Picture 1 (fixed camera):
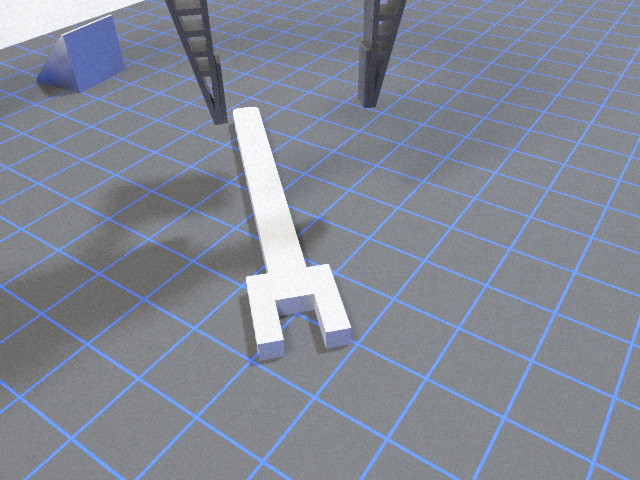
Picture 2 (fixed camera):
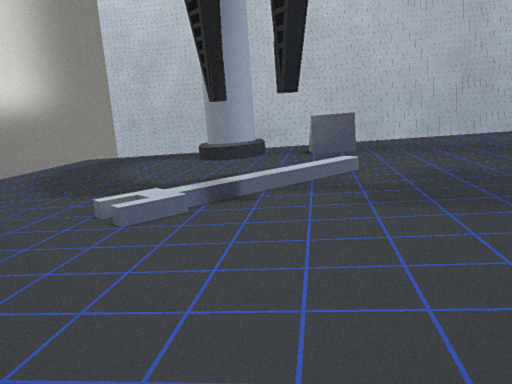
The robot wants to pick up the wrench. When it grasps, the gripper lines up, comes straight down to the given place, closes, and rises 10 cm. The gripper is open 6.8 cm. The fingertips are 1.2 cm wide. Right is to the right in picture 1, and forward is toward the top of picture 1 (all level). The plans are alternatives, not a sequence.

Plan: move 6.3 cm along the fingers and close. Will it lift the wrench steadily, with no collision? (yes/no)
yes

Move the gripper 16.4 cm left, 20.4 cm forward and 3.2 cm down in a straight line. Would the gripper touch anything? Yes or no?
Yes

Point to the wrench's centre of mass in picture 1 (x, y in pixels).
(270, 210)

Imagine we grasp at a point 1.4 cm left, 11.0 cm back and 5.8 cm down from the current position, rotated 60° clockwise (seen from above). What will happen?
A finger catches its edge, and pushes it aside.

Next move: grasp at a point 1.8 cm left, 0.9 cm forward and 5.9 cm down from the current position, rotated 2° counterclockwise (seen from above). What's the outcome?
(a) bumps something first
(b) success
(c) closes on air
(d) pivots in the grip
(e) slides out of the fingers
b

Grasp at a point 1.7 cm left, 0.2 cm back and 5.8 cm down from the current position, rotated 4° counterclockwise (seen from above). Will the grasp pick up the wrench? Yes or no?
Yes

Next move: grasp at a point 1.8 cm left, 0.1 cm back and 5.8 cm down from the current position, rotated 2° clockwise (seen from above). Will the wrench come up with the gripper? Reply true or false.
true

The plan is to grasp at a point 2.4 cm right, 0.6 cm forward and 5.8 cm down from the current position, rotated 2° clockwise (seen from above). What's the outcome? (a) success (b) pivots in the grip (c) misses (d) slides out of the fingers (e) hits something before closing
e

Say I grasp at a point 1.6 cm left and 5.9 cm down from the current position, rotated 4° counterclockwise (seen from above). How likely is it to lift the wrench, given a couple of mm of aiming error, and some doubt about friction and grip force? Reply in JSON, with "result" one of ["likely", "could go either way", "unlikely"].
{"result": "likely"}

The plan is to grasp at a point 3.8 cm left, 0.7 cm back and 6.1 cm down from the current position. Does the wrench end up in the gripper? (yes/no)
yes
